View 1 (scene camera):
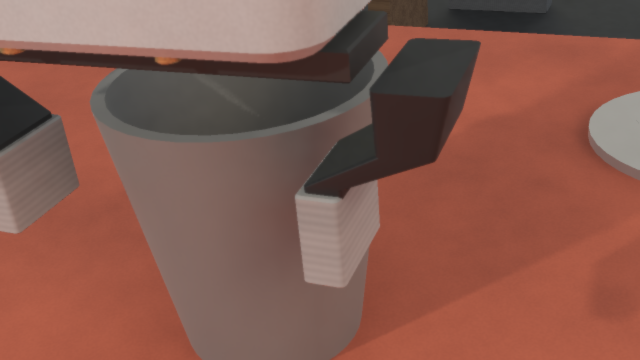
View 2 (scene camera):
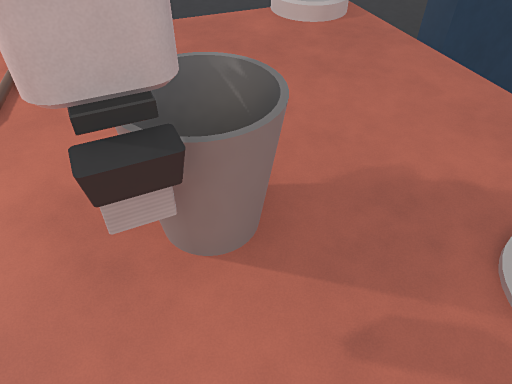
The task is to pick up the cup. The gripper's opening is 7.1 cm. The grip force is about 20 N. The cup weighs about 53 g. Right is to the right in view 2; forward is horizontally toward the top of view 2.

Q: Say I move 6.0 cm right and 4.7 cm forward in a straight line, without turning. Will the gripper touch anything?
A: Yes.
